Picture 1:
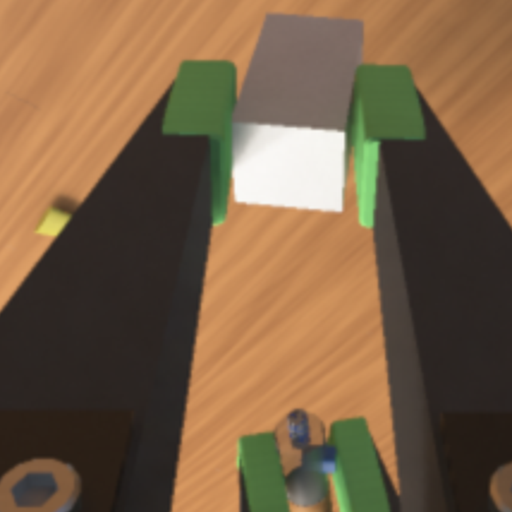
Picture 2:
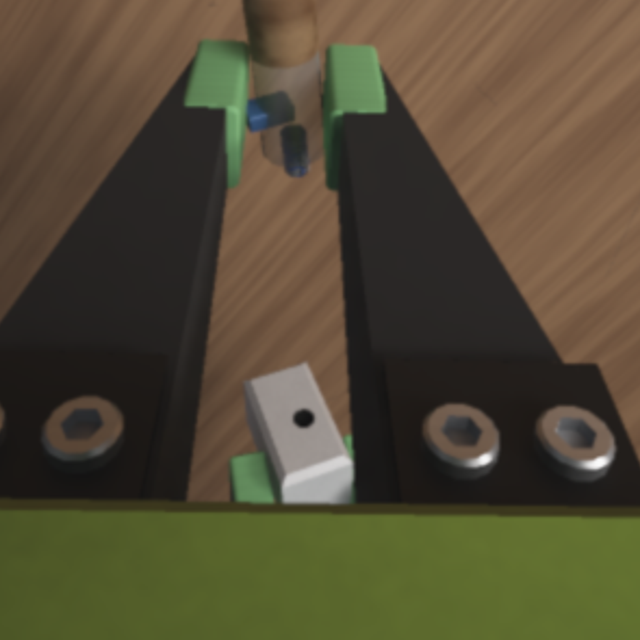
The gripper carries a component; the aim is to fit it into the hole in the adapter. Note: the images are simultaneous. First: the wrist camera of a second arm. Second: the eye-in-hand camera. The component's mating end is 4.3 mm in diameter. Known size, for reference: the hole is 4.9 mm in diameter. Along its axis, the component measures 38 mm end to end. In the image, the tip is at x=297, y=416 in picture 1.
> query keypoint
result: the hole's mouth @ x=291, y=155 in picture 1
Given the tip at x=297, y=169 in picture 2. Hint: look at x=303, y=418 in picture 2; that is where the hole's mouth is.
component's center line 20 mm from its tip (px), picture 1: x=305, y=473
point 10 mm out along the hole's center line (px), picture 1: x=292, y=202
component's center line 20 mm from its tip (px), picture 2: x=286, y=72
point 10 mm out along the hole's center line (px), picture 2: x=303, y=388
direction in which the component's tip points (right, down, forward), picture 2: [0.06, 0.79, 0.61]
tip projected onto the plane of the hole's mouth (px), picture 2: x=303, y=423
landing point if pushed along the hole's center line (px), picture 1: x=293, y=161
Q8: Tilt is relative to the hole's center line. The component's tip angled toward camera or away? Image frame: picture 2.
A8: away
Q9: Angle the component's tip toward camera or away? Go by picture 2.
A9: toward
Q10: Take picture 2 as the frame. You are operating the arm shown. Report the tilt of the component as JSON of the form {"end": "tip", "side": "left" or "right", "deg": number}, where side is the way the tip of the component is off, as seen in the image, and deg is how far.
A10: {"end": "tip", "side": "right", "deg": 3.6}
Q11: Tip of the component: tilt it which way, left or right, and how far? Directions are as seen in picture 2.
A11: 3.6° to the left
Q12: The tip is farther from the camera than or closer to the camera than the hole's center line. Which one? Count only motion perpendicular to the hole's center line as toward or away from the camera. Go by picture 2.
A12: closer
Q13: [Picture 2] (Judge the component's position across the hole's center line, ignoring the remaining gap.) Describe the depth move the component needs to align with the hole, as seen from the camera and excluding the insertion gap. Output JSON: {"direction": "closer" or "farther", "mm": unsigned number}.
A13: {"direction": "farther", "mm": 1.4}
